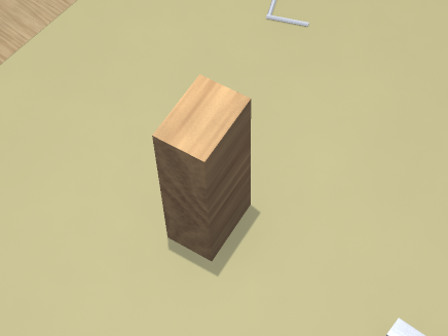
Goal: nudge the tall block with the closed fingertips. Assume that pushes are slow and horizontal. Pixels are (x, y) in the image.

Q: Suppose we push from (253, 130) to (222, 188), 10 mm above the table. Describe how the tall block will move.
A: It slides along with almost no turn.
